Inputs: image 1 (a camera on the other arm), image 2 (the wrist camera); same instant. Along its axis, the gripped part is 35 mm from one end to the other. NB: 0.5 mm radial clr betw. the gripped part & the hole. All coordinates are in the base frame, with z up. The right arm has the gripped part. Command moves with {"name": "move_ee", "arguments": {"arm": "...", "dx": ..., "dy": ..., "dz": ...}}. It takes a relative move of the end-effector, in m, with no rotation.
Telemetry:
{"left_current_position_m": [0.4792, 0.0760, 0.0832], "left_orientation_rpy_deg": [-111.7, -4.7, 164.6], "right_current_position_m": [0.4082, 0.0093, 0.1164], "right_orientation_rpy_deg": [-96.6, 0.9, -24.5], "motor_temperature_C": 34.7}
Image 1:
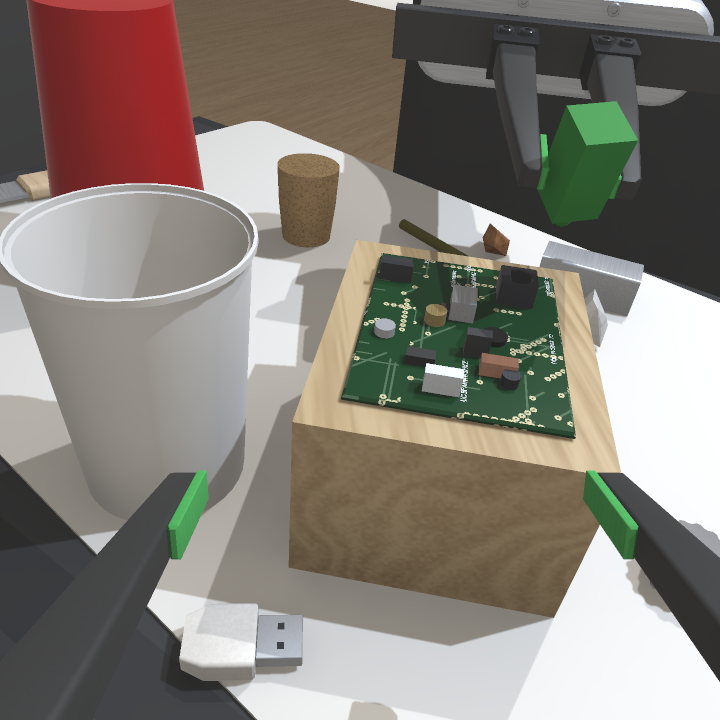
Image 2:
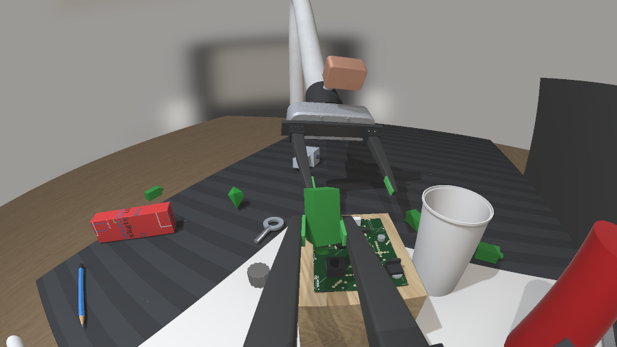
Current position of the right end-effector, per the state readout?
[0.4082, 0.0093, 0.1164]

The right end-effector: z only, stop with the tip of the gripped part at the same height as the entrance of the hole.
{"name": "move_ee", "arguments": {"arm": "right", "dx": 0.0000, "dy": 0.0000, "dz": -0.0169}}
